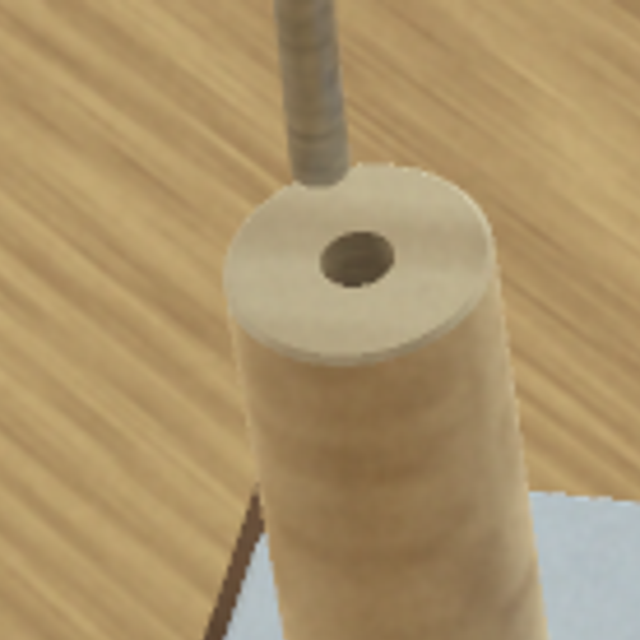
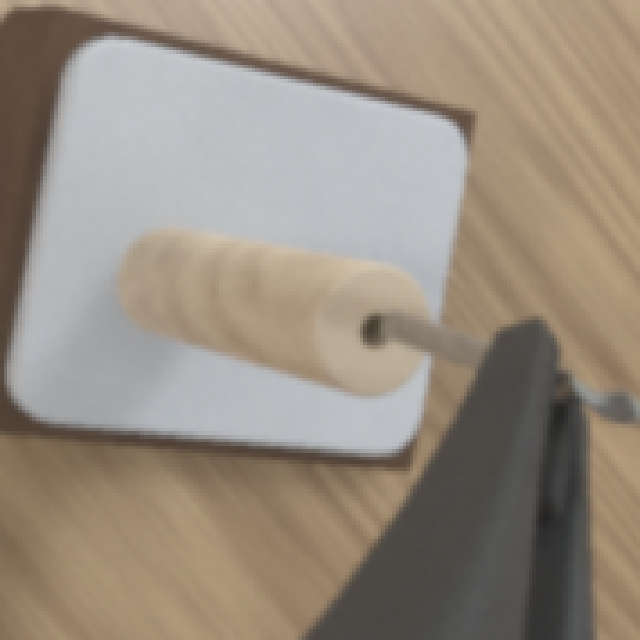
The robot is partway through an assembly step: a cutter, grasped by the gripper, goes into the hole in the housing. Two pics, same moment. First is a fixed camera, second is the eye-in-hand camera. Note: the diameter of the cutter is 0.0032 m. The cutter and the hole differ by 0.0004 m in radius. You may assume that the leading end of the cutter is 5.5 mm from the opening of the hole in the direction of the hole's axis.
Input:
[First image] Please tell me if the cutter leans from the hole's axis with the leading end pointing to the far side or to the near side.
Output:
Far side
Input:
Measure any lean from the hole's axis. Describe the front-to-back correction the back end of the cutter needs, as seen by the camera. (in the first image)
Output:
Leaning away from the camera
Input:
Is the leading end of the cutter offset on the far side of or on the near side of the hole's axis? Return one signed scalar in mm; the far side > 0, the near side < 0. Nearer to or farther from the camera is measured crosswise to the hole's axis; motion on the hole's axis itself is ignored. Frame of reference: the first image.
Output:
2
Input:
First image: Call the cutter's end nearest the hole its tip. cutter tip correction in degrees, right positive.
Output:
2
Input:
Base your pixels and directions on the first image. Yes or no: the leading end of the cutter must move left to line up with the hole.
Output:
No
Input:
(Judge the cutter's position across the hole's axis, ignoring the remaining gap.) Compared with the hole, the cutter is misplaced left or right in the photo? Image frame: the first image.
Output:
Left
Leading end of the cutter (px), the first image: x=320, y=168
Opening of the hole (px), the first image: x=357, y=259
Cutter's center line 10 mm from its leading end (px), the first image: x=308, y=48
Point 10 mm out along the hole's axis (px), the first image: x=337, y=129
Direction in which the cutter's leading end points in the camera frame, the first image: [0.22, 0.51, 0.83]
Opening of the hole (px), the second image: x=376, y=331
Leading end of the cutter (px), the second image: x=392, y=324
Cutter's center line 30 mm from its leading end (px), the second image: x=580, y=391
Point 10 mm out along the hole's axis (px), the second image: x=427, y=343
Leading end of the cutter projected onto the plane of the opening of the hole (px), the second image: x=364, y=318
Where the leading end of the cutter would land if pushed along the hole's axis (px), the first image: x=331, y=239
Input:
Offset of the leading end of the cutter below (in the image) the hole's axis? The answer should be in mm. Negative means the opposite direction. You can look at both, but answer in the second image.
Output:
-1
